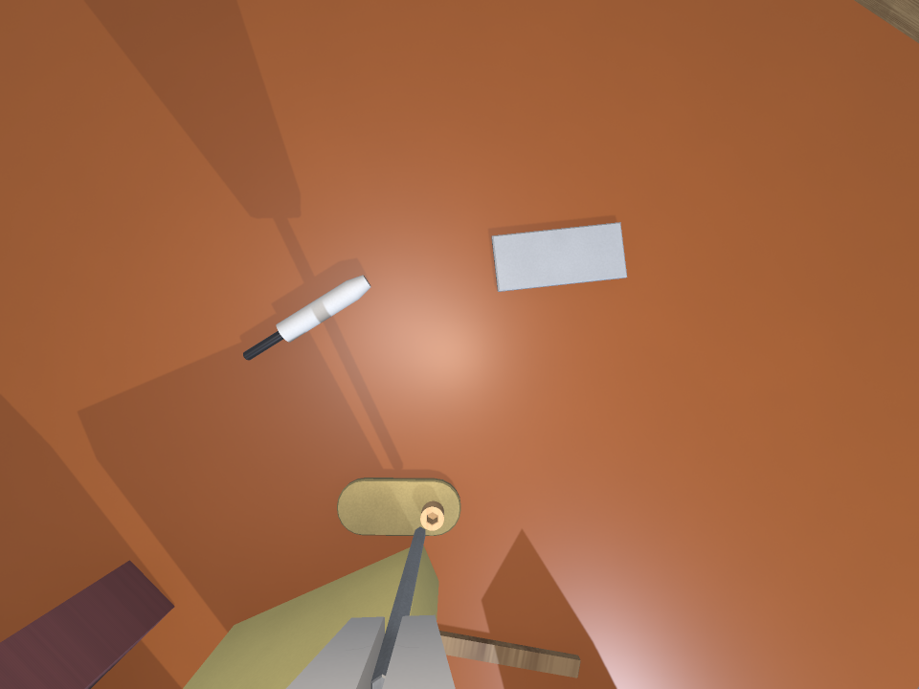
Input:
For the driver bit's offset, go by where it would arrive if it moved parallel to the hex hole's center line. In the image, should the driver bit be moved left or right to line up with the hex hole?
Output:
Right
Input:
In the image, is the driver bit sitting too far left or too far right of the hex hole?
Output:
Left
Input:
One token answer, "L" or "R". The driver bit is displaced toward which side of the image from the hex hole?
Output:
L
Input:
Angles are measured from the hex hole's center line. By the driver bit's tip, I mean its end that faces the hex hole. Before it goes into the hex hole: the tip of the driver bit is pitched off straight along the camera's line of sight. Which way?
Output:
Away from the lens
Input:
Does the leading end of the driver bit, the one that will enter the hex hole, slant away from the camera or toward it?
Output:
away
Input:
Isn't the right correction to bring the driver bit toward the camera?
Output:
Yes
